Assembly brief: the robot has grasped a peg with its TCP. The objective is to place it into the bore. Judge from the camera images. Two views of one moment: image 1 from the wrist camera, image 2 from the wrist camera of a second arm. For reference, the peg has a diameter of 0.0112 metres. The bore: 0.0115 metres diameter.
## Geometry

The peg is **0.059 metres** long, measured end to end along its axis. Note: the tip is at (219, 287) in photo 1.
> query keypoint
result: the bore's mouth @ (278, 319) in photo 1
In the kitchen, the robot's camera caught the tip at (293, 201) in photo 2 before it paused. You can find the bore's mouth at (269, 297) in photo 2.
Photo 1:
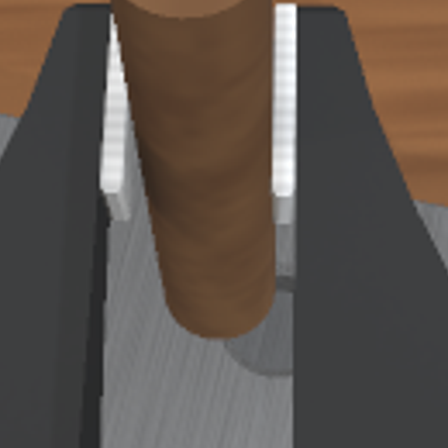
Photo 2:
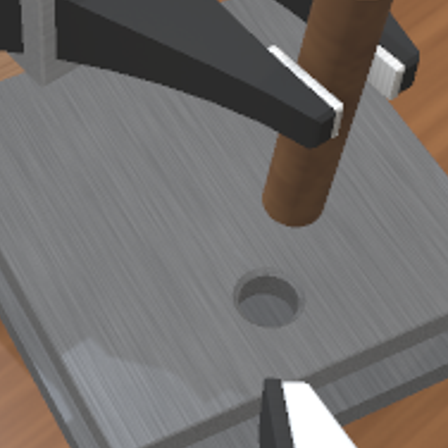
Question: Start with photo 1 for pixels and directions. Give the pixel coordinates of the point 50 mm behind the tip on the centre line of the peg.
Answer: (194, 20)
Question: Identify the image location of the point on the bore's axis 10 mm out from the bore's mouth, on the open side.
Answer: (277, 293)
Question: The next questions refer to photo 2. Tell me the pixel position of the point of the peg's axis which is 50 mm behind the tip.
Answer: (349, 12)
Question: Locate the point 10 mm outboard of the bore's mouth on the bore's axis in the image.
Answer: (274, 267)
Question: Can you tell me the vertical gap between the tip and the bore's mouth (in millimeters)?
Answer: 22.0 mm
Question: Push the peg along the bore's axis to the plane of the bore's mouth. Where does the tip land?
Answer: (279, 271)
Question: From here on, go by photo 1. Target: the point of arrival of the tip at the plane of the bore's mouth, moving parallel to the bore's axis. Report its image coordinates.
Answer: (228, 346)
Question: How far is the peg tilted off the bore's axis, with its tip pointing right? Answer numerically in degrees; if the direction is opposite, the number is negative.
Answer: -1
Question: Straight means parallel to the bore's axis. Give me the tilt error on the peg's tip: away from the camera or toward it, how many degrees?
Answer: Toward the camera, 4°
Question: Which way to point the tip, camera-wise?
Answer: Away from the camera.
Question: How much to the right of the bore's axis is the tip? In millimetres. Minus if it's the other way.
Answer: -5.9
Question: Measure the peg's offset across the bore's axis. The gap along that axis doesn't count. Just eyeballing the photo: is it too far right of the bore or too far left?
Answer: It's too far left.
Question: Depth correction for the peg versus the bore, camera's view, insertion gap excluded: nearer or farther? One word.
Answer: farther
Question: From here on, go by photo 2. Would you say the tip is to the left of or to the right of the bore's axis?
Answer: Right
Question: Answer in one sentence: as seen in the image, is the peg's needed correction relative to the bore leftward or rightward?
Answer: Its needed correction is leftward.
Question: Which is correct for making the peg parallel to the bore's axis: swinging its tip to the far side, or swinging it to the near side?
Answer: Near side
